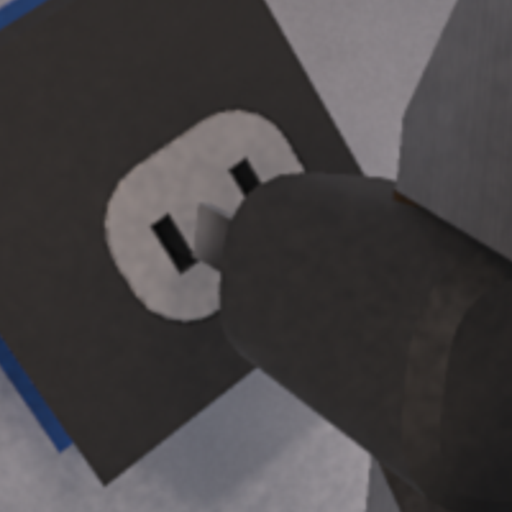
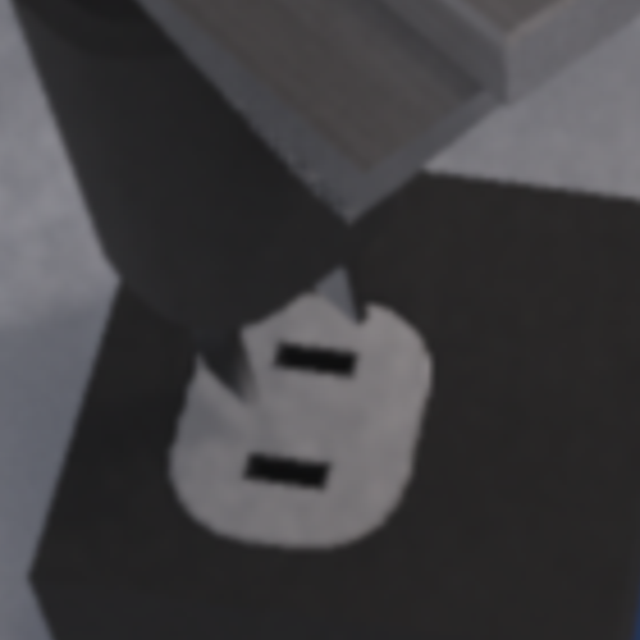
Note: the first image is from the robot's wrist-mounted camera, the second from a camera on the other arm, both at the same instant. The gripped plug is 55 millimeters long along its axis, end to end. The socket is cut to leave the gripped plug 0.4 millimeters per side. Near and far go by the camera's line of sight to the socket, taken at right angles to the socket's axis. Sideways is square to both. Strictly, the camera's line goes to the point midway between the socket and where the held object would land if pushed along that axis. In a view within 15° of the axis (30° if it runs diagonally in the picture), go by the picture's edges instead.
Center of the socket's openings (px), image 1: [213, 215]
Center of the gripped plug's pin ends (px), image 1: [248, 230]
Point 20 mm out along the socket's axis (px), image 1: [277, 242]
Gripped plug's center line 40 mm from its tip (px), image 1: [442, 327]
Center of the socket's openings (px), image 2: [301, 414]
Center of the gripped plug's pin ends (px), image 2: [288, 345]
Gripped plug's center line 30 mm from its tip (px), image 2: [230, 133]
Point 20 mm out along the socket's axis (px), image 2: [278, 292]
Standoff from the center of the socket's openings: 11.7 mm
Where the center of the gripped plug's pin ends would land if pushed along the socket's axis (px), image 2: [301, 414]
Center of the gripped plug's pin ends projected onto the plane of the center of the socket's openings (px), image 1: [213, 215]
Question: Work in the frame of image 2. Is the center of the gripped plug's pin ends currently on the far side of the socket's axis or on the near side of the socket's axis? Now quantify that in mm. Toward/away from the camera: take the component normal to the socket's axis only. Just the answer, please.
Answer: 0.0 mm
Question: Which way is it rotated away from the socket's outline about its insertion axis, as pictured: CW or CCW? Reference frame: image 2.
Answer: CW
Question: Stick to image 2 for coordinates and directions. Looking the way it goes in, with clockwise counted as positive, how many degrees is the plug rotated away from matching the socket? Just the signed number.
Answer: +38
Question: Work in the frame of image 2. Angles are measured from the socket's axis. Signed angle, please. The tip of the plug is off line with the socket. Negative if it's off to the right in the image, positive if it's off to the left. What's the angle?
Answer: -3°
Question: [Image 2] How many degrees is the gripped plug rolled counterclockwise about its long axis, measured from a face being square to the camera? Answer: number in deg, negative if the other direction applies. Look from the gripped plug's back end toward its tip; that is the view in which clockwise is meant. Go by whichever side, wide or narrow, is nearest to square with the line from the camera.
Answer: 27
